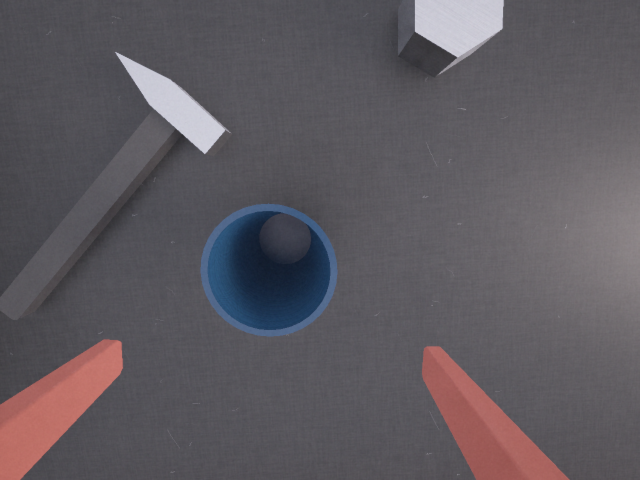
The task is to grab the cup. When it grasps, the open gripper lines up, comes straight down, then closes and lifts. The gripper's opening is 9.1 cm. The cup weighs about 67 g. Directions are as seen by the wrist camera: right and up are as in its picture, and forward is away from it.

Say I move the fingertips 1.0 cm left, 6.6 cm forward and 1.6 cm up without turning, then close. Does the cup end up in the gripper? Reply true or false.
false

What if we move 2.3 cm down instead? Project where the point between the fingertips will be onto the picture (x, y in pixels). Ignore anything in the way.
(274, 433)

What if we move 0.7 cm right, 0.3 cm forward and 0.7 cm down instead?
(296, 376)
